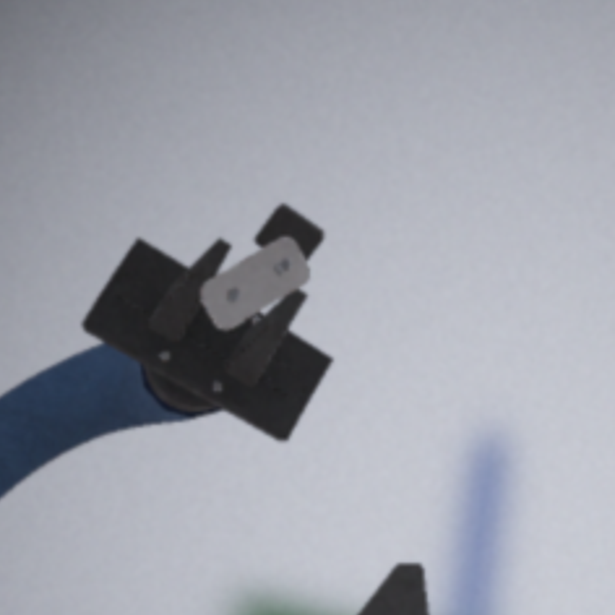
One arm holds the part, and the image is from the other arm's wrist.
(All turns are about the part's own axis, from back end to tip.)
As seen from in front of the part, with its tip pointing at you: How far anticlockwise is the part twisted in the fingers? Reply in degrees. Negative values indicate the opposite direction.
-27
